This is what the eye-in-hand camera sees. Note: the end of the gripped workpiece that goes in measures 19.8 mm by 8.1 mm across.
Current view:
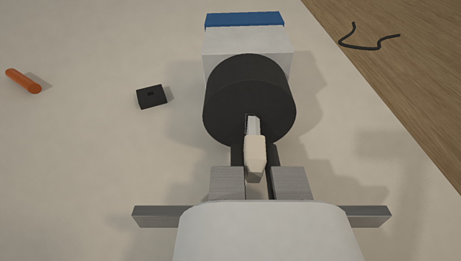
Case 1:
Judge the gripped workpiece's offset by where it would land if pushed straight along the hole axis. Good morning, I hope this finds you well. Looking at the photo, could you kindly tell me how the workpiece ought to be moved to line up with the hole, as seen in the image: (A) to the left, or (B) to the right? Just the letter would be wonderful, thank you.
A

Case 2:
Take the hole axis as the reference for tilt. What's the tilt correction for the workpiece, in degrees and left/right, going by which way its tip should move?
4° left

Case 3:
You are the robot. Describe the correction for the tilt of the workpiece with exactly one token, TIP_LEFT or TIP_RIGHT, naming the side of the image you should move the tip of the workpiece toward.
TIP_LEFT

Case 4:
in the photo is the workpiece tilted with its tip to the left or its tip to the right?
right

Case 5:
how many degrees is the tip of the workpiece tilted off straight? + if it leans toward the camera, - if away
+7°

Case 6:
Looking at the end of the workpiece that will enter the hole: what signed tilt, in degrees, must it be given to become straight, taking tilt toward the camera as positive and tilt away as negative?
-7°
